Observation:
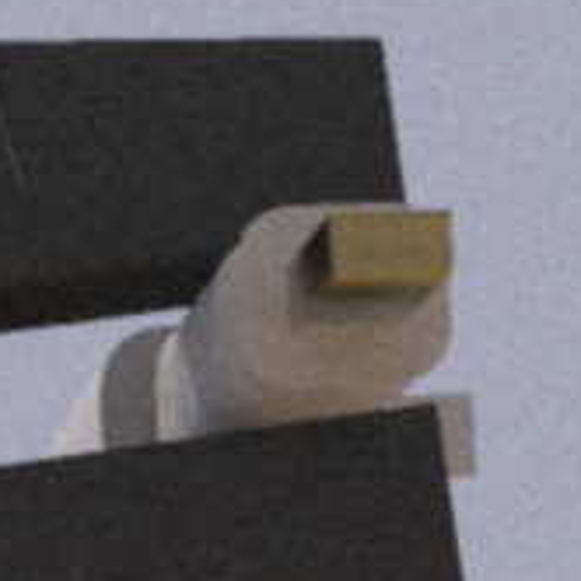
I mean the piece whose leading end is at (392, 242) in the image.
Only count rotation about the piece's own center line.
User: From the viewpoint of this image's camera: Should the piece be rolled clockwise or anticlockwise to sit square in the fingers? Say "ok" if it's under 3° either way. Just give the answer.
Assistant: Anticlockwise
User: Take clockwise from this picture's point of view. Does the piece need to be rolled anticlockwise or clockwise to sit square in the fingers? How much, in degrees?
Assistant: Anticlockwise, 6°
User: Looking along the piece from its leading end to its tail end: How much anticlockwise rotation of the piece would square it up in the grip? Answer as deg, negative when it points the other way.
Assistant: 6
